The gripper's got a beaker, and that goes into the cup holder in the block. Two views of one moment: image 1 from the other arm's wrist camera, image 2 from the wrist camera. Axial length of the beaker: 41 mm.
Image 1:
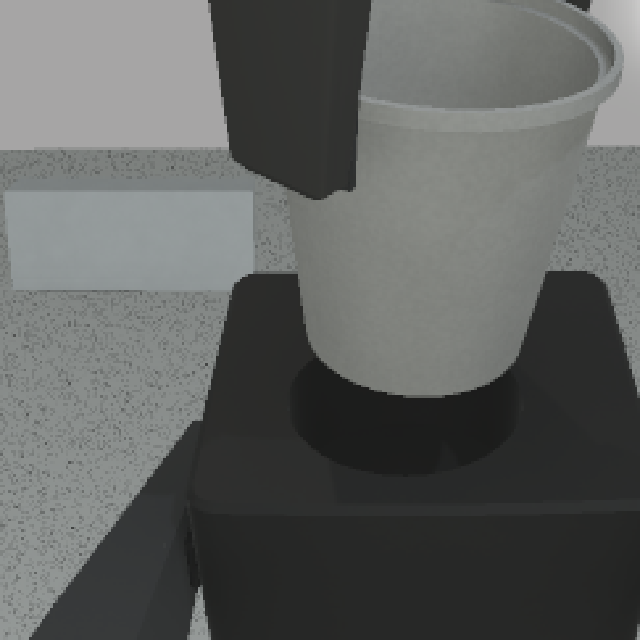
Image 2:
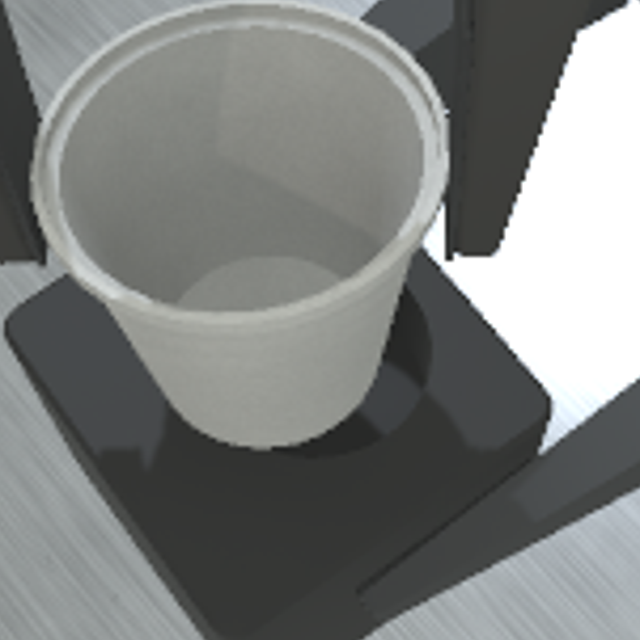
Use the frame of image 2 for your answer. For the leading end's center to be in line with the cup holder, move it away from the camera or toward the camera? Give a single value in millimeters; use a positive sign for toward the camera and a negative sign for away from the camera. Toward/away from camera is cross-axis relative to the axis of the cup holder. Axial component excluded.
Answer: -1.9
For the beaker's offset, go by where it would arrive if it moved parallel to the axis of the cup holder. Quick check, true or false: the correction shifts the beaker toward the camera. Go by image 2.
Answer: False
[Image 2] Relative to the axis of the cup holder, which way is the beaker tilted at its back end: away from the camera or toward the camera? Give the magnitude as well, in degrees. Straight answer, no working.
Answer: Away, 4.5°
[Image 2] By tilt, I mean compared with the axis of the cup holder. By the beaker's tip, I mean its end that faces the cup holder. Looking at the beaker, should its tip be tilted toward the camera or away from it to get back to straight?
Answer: away
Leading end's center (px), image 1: (414, 327)
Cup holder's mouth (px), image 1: (404, 398)
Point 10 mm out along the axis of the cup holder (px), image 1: (404, 334)
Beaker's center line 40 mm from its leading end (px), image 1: (438, 41)
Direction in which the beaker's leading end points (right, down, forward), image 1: [-0.07, 0.88, 0.46]
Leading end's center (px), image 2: (267, 346)
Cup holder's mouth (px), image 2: (315, 350)
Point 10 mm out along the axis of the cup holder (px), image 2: (313, 316)
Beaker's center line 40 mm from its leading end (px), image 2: (238, 152)
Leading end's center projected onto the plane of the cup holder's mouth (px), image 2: (271, 369)
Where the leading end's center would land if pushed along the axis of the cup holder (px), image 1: (414, 369)
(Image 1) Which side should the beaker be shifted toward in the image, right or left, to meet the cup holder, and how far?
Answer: Left, 1.2 mm
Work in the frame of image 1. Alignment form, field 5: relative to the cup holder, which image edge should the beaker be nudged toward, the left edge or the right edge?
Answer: Left edge
